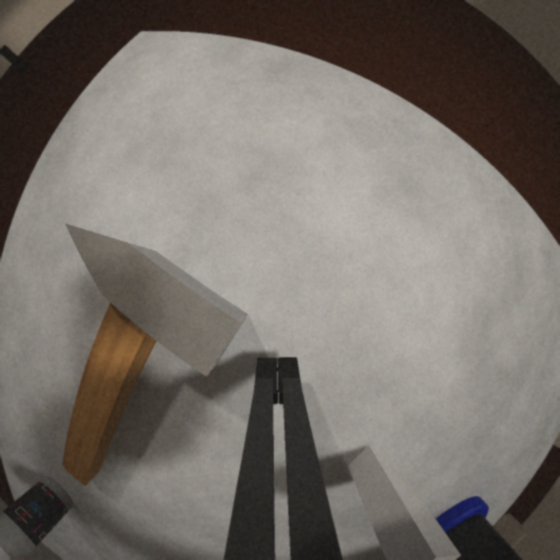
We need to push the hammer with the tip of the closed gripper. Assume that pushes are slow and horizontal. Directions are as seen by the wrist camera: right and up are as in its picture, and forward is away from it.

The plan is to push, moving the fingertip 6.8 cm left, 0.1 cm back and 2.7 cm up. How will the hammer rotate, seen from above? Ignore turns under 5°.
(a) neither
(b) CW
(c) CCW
a
